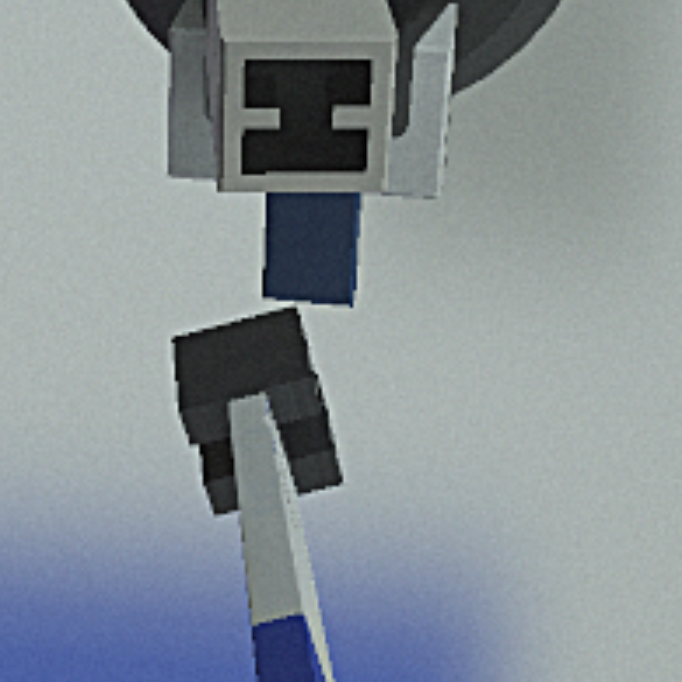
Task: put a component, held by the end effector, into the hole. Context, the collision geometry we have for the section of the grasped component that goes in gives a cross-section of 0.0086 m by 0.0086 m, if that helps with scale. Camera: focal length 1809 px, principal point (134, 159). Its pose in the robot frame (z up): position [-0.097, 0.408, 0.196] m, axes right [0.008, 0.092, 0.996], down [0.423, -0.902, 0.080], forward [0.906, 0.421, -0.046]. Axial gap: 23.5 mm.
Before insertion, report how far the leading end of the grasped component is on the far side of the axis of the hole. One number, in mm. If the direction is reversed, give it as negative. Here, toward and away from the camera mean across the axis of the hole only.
+7
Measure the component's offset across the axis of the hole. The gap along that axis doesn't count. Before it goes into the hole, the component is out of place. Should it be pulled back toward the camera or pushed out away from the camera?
Pulled back
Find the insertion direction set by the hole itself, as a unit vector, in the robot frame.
[0.61, 0.79, -0.08]
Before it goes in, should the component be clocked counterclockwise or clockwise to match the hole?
clockwise
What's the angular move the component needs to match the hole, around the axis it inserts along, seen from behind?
16 degrees clockwise
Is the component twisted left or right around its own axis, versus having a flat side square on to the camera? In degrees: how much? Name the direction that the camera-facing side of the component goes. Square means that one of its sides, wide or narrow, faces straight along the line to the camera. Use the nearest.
left, 7°
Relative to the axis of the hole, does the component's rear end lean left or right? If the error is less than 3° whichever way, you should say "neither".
neither
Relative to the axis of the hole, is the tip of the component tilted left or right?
left
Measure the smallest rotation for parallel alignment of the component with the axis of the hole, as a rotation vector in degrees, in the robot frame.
[1, -1, 0]
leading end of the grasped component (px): (250, 370)
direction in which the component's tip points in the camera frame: [-0.03, -0.45, 0.89]
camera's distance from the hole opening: 14.1 cm
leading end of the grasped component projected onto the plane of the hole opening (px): (233, 204)
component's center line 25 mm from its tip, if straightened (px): (275, 622)
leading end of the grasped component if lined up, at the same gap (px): (336, 272)
